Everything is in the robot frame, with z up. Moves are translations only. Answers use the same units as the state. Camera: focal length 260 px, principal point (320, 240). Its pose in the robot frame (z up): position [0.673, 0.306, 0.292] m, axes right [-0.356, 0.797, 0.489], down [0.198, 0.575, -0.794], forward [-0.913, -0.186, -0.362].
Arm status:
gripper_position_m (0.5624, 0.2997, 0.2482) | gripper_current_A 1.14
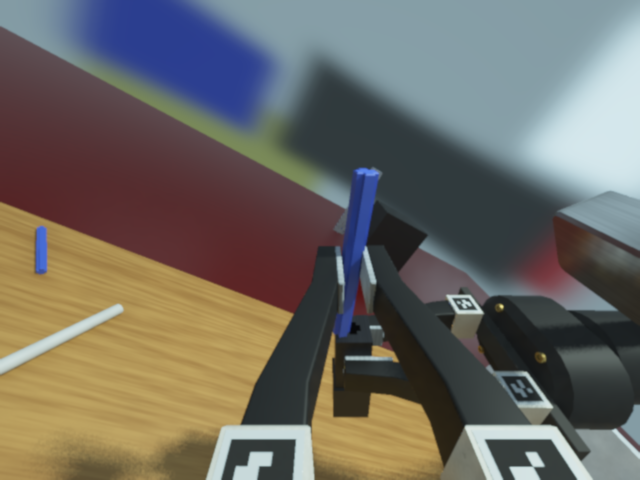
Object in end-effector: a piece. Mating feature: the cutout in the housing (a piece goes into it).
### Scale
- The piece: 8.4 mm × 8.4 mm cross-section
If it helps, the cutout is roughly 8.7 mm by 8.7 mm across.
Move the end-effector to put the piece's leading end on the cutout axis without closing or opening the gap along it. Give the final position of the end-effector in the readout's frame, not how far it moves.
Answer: (0.5542, 0.3026, 0.2523)
